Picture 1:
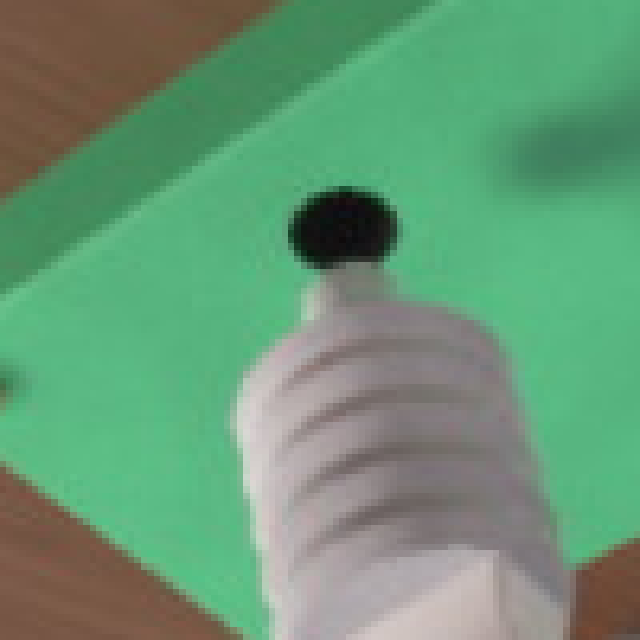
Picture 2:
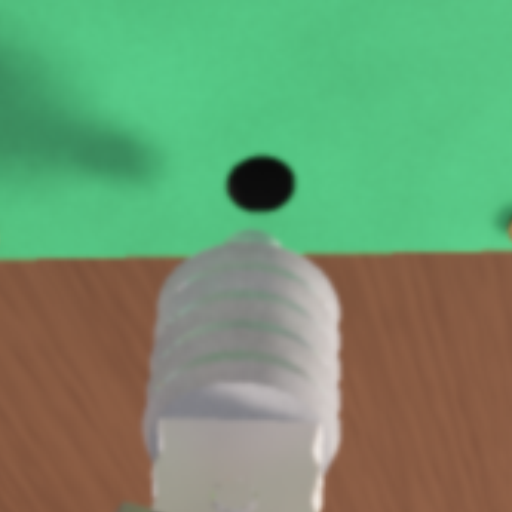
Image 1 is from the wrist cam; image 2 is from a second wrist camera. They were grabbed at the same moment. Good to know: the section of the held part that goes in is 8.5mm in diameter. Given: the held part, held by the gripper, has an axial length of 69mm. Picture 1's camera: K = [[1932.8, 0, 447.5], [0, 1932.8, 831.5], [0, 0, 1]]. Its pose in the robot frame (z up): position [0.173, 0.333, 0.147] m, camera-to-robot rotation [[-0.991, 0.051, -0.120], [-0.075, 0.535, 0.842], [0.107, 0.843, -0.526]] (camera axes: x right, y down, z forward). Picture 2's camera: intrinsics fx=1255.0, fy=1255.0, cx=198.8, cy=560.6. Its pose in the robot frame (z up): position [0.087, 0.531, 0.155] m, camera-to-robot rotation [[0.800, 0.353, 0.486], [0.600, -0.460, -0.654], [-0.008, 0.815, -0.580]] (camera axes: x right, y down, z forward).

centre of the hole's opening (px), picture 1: (344, 232)
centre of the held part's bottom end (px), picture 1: (353, 300)
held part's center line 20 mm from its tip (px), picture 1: (393, 481)
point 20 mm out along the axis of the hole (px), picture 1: (363, 398)
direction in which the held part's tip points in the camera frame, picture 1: [-0.18, -0.84, 0.51]
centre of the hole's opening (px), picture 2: (260, 185)
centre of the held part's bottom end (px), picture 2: (251, 254)
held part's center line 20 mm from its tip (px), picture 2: (245, 356)
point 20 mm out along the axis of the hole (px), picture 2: (264, 285)
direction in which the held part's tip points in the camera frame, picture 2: [0.06, -0.78, 0.62]
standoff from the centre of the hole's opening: 0.0114 m
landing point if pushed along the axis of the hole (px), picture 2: (250, 198)
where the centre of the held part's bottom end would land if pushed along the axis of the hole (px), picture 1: (342, 207)
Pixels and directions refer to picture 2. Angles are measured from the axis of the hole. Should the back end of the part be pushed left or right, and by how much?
Right, 3°
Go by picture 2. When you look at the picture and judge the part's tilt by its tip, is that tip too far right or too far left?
The tip is too far right.
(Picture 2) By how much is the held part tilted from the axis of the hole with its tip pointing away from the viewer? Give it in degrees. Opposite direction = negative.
3
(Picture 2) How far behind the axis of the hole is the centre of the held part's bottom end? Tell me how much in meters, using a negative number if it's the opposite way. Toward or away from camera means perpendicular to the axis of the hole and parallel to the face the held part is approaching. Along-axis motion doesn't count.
0.0022
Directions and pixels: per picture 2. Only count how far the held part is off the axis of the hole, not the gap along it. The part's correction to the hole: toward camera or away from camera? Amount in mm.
Toward camera, 2.2 mm.
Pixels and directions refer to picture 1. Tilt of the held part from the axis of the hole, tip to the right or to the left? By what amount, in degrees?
4° left
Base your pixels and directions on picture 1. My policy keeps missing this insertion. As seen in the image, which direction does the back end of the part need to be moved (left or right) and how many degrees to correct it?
Left, 4 degrees
